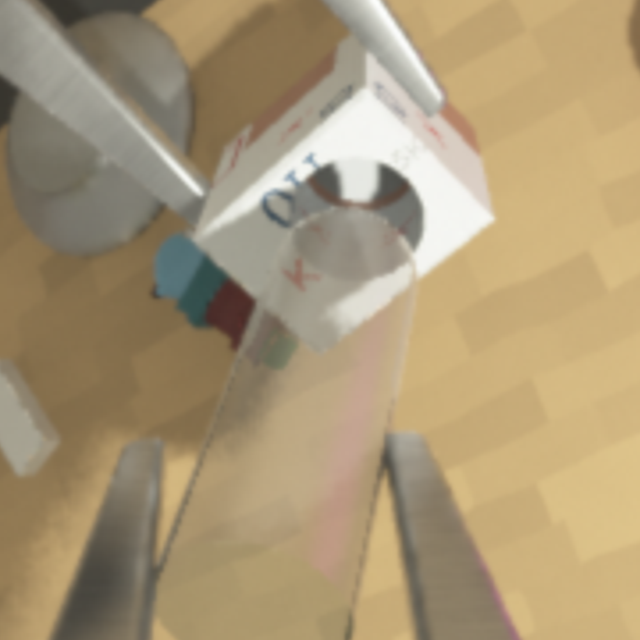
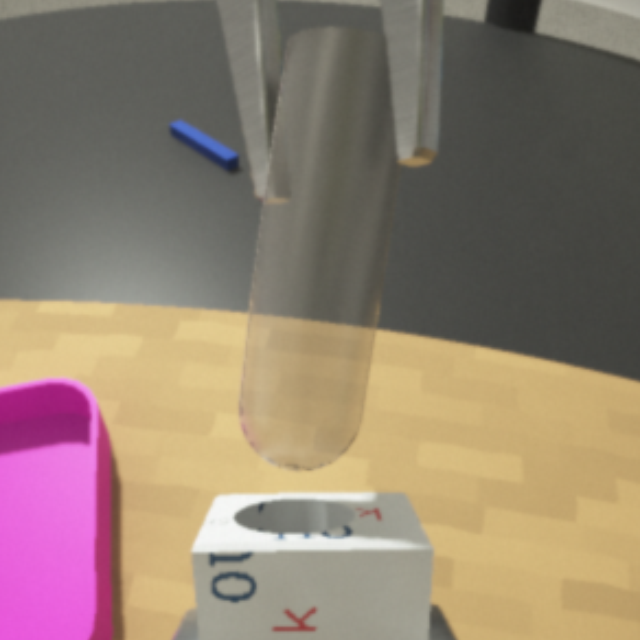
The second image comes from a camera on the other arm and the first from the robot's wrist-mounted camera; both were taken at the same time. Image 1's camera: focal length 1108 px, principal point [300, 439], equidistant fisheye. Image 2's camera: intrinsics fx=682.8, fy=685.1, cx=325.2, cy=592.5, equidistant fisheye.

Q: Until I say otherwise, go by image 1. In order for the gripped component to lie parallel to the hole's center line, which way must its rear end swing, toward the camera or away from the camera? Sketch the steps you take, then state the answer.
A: If it were straight, the gripped component would be seen about 26° from end-on
It's seen about 32° from end-on
Its rear end leans 32 - 26 = 6° away from the camera, so its tip points toward the camera
Answer: Toward
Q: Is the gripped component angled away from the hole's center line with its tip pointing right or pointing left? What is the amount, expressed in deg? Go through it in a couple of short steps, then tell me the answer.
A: Tip at [355, 244]
50 mm back along its center line: [310, 402]
If it were straight, that would be at [346, 383]
The difference has a component of 35.8 px left
At about 6.34 px/mm, that's 35.8 / 6.34 = 5.6 mm
Its rear end leans asin(5.6 / 50) = 6° that way, so its tip points right
Answer: Right, 6°
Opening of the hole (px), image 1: [356, 220]
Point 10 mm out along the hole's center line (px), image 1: [355, 242]
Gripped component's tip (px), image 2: [293, 467]
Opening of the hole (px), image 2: [294, 514]
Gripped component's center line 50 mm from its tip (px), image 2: [323, 242]
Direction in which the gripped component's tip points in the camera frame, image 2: [-0.14, 0.90, 0.42]
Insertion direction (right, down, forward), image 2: [0.01, 0.91, 0.40]
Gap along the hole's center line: 11.0 mm
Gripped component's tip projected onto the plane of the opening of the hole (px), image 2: [294, 514]
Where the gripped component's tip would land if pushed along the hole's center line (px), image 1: [356, 220]
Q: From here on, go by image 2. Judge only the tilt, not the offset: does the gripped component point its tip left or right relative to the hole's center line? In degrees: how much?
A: Left, 8°
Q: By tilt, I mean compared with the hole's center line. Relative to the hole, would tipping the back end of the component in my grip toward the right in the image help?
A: No
